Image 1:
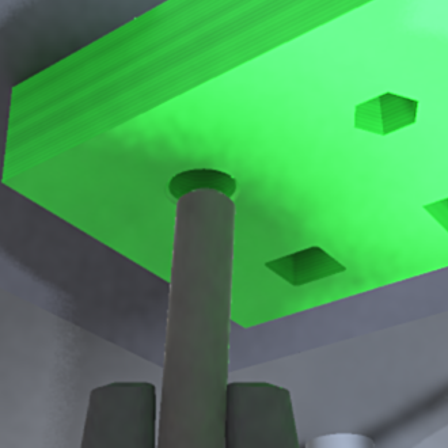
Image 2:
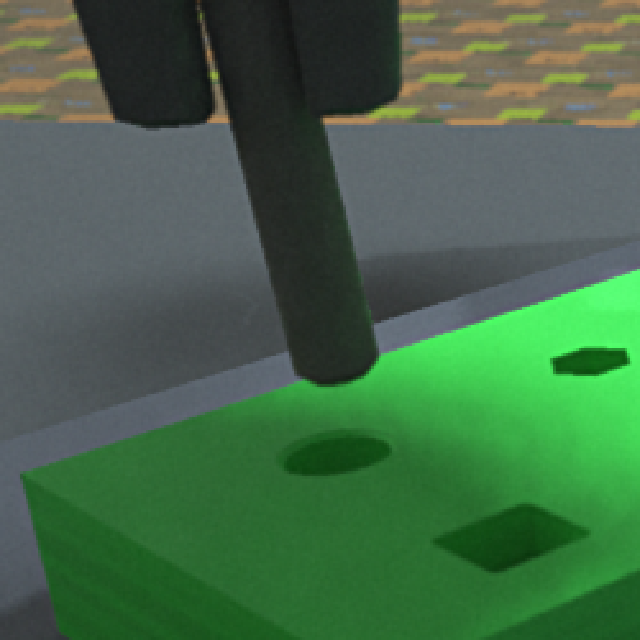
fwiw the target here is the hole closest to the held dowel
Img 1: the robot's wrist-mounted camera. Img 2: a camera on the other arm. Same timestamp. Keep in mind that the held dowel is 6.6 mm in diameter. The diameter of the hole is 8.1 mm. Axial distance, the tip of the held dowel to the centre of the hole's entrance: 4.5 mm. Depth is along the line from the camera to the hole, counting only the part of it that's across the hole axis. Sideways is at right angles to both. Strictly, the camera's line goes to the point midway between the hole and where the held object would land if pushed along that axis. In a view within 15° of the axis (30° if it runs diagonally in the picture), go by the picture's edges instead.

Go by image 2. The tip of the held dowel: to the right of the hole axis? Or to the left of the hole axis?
right

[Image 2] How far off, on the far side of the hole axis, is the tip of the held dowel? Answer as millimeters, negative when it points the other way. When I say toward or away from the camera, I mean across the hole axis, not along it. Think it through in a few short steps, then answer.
Image 2: tip at (340, 375), hole at (336, 451)
Image 1: tip at (206, 199), hole at (202, 190)
Let g be the gap along the axis, d the offset away from image 2's camera, and s the offset to the right in image 2
s ≈ 1.3 mm
In image 2 it looks 6.0 mm out along the axis: 0.92 g + 0.39 d = 6.0
In image 1 it looks 1.0 mm out along the axis: 0.84 g - 0.54 d - 0.09 s = 1.0
Solving: g = 4.5 mm, d = 4.9 mm
Answer: 4.9
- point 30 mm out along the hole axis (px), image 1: (204, 431)
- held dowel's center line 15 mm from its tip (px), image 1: (198, 319)
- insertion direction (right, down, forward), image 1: [0.00, -0.89, 0.46]
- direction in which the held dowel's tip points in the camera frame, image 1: [0.06, -0.88, 0.46]
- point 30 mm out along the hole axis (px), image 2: (269, 83)
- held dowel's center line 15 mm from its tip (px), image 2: (296, 199)
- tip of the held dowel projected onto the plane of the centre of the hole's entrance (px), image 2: (349, 426)
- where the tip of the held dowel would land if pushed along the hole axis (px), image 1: (206, 166)
